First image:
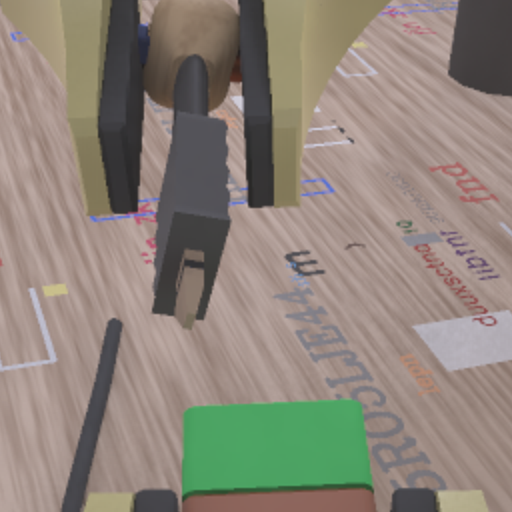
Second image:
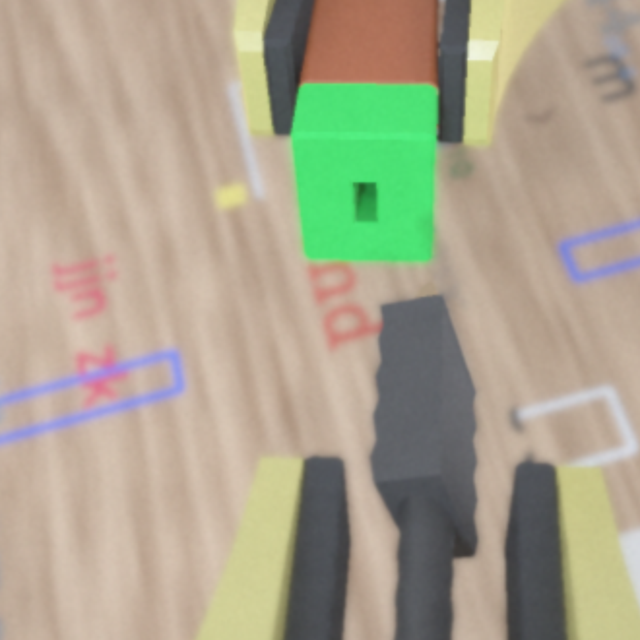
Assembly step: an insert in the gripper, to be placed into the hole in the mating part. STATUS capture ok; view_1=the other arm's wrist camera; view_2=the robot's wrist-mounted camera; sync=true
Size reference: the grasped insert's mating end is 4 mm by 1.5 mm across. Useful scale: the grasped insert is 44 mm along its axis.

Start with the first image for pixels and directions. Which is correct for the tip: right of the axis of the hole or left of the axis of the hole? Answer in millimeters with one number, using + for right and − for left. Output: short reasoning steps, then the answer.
Tip at (189, 321), hole at (273, 464)
Gap along the axis ≈ 12.2 mm
Pushed straight in, it lands at (188, 448)
Its miss has a component of 84.8 px left
Scale that way ≈ 14.46 px/mm
Offset = 84.8 / 14.46 = 5.9 mm
Answer: -5.9
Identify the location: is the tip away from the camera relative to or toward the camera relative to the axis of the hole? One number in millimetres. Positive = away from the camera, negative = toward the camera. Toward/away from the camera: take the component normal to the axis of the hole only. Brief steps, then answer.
The first image: tip at (189, 321), hole at (273, 464)
The second image: tip at (431, 289), hole at (365, 204)
Let g be the gap along the axis, d the offset away from the first image's camera, and s the offset to the right in the first image
s ≈ -5.9 mm
In the first image it looks 11.2 mm out along the axis: 0.8 g - 0.6 d - 0.03 s = 11.2
In the second image it looks 5.8 mm out along the axis: 0.65 g + 0.75 d + 0.1 s = 5.8
Solving: g = 12.2 mm, d = -2.1 mm
Answer: -2.1
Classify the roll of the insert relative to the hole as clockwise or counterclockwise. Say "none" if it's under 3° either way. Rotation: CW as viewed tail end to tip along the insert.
Counterclockwise
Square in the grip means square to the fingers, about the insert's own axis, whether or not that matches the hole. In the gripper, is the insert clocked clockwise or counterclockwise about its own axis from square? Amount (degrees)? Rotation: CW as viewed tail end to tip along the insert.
Counterclockwise, 15°
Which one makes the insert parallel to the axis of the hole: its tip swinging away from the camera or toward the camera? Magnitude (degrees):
Away, 1°
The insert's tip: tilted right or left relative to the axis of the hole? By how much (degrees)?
0°
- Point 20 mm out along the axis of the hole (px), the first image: (262, 270)
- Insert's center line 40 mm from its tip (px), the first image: (191, 46)
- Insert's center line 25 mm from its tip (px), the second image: (425, 592)
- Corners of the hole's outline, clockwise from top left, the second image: (352, 183), (376, 184), (377, 224), (355, 223)
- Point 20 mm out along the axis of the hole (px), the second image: (348, 387)
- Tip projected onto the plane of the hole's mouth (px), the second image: (434, 184)
